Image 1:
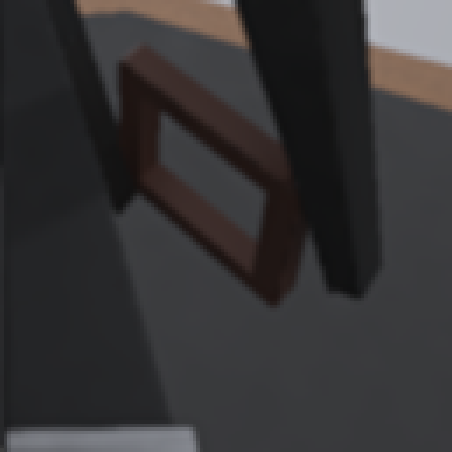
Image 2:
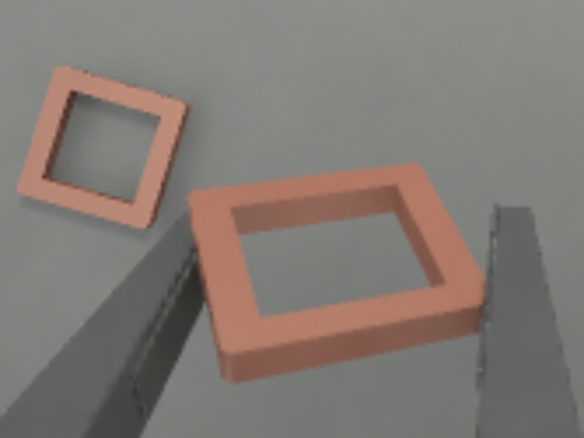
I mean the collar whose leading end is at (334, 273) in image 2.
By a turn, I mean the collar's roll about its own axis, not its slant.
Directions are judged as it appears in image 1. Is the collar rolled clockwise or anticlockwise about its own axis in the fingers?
Clockwise

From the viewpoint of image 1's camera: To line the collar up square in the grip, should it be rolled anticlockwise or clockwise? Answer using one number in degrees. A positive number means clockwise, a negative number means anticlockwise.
-24

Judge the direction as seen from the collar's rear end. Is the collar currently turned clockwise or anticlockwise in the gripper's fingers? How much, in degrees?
Anticlockwise, 24°
